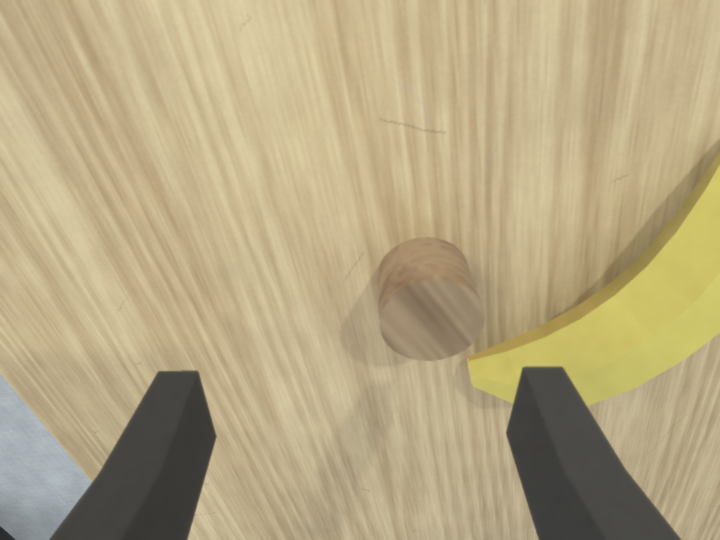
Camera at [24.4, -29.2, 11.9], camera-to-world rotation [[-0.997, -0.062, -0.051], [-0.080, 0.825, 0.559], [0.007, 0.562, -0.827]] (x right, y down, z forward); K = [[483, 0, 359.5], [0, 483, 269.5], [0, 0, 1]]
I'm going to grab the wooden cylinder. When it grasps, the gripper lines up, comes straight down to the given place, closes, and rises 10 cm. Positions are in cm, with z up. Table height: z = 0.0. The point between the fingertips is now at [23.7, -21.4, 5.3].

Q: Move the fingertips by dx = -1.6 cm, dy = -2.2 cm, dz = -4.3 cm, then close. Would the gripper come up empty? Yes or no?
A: Yes
